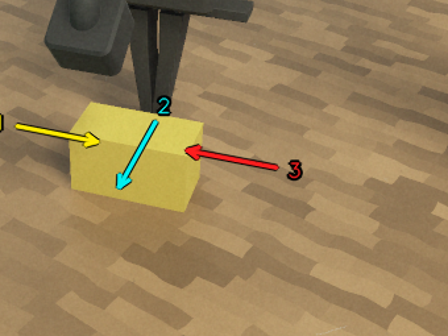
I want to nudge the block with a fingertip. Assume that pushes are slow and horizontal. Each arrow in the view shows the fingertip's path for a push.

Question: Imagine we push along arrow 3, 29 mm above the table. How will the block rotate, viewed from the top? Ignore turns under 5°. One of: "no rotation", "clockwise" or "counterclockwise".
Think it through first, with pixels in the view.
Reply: The push goes from (276, 167) to (187, 150).
In the view, it goes mostly left.
The center of mass is at (136, 156). Projected to the push's height, it's at (136, 140).
The push's line passes through the center of mass.
Pushing left, through the center of mass, slides it with almost no turn.
Answer: no rotation
